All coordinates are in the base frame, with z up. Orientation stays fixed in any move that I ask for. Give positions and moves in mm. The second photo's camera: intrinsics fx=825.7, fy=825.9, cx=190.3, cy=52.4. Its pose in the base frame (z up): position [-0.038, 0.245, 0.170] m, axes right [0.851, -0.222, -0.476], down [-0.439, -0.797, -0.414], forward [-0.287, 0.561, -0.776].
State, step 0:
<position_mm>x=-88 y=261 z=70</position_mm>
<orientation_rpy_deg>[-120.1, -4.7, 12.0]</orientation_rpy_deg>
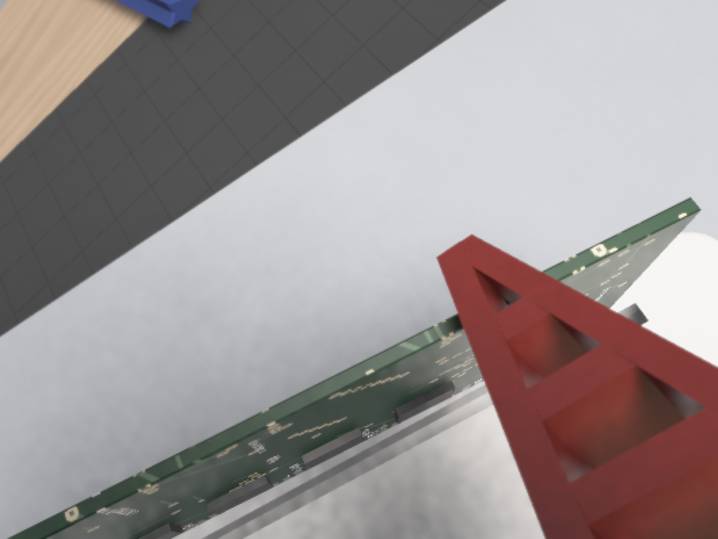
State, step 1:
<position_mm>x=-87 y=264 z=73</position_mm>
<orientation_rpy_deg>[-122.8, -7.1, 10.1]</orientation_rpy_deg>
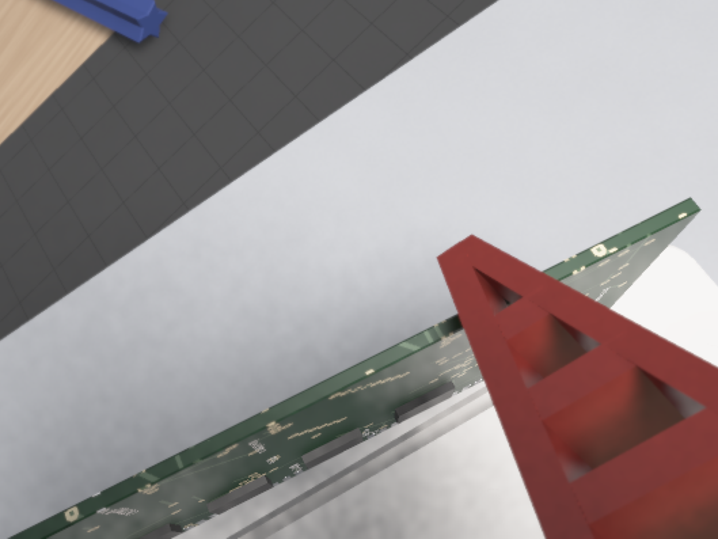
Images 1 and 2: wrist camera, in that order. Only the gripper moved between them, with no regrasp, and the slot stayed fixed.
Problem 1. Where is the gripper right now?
x=-87 y=264 z=73
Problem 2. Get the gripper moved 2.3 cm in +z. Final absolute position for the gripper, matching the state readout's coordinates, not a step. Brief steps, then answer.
Now at x=-87 y=264 z=73
Move by x=0 y=0 z=23
x: -87 + 0 = -87
y: 264 + 0 = 264
z: 73 + 23 = 96
Answer: x=-87 y=264 z=96
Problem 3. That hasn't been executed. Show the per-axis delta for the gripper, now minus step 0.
x=1 y=3 z=3
